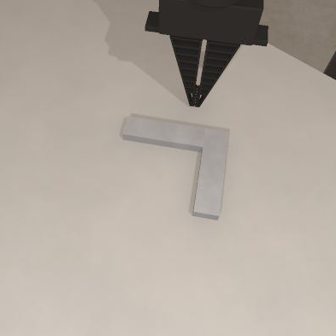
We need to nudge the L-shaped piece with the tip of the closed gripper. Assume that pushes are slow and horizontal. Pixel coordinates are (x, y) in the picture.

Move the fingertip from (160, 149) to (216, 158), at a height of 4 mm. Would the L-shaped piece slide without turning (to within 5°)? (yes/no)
yes
